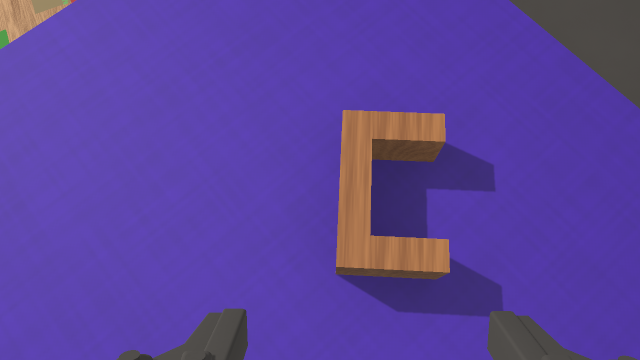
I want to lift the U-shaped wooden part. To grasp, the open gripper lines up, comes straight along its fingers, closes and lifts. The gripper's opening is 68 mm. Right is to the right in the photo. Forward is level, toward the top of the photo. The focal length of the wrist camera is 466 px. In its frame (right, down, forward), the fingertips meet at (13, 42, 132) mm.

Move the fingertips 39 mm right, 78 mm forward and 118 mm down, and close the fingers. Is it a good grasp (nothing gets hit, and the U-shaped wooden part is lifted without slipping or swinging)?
No.

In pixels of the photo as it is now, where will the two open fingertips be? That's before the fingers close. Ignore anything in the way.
(356, 187) and (475, 188)

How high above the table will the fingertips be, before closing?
6 mm

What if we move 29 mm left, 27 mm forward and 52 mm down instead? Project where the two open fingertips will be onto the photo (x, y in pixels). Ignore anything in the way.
(202, 259) and (368, 260)

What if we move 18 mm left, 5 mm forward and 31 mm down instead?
(212, 313) and (406, 315)
